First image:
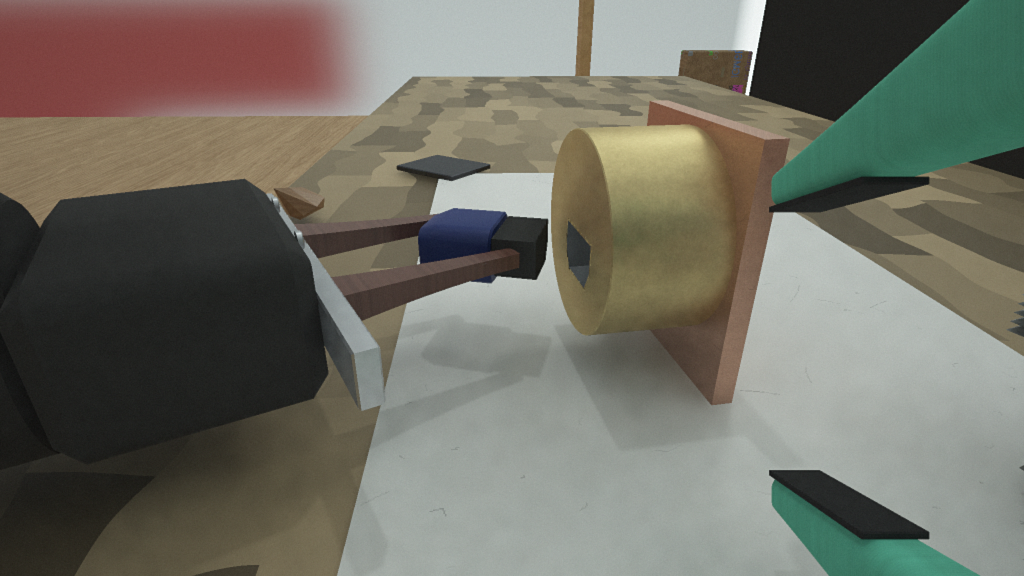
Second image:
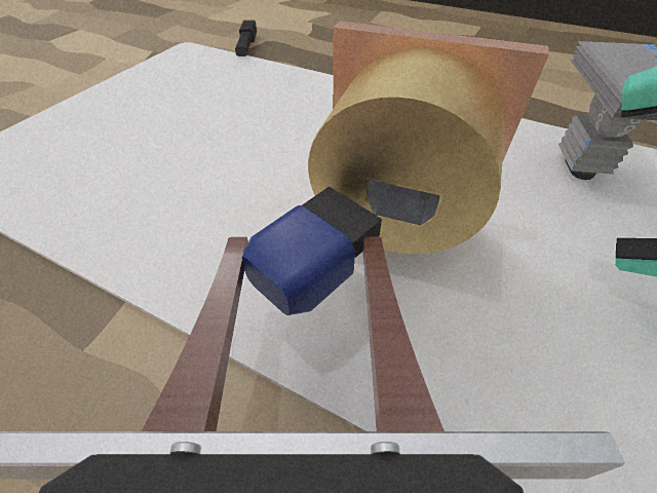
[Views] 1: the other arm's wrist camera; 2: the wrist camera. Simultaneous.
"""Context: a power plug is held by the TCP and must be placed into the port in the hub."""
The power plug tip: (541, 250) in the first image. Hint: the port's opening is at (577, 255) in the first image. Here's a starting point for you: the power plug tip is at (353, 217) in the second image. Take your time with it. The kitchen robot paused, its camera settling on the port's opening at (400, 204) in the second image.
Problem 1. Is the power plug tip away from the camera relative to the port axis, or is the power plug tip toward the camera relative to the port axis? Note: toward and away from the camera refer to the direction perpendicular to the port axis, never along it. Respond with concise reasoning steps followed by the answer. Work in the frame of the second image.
The second image: tip at (353, 217), port at (400, 204)
The first image: tip at (541, 250), port at (577, 255)
Let g be the gap along the axis, d the offset away from the second image's camera, and s the offset to the right in the second image
s ≈ -13.5 mm
In the second image it looks 8.8 mm out along the axis: 0.66 g + 0.75 d + 0.06 s = 8.8
In the first image it looks 11.6 mm out along the axis: 0.96 g + 0.16 d - 0.24 s = 11.6
Solving: g = 7.7 mm, d = 6.0 mm
Answer: Away
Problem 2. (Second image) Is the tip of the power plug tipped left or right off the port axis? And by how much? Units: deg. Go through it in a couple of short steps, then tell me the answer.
Tip at (353, 217)
30 mm back along its center line: (289, 267)
If it were straight, that would be at (324, 284)
The difference has a component of 39.9 px left
At about 3.31 px/mm, that's 39.9 / 3.31 = 12.1 mm
Its back end leans asin(12.1 / 30) = 24° that way, so its tip points right
Answer: 24 degrees right
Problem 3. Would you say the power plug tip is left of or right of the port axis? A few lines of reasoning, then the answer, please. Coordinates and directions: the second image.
Tip at (353, 217), port at (400, 204)
Gap along the axis ≈ 7.7 mm
Pushed straight in, it lands at (360, 202)
Its miss has a component of 38.7 px left
Scale that way ≈ 2.87 px/mm
Offset = 38.7 / 2.87 = 13.5 mm
Answer: Left
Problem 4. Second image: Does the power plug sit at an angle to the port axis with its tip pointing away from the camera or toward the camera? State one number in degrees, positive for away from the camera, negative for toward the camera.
-5
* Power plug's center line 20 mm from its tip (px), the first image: (484, 245)
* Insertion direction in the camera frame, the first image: [0.98, -0.08, 0.16]
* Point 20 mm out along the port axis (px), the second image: (387, 245)
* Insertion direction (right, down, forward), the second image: [0.33, -0.71, 0.62]
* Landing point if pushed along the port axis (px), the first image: (564, 249)
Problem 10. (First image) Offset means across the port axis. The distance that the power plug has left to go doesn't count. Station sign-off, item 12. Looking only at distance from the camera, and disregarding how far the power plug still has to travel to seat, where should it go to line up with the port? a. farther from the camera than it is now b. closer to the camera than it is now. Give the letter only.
b
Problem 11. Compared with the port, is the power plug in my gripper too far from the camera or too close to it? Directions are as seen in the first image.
It's too far from the camera.
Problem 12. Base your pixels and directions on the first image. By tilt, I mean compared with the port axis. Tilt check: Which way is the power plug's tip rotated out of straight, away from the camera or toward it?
The tip is rotated 23° toward the camera.
